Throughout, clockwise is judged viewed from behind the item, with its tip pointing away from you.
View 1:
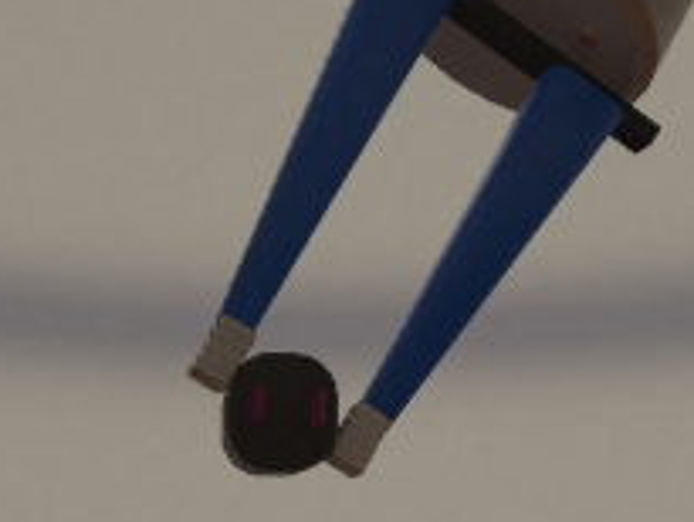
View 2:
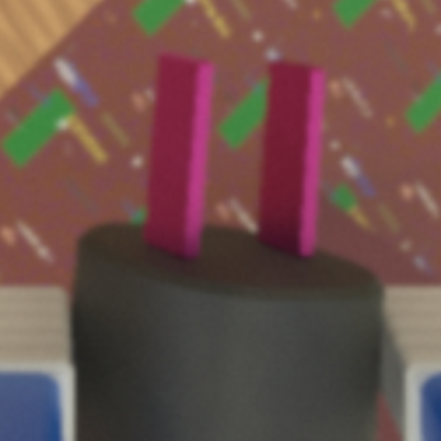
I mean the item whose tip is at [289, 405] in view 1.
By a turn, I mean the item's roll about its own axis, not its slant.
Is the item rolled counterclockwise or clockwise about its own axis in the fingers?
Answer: Clockwise
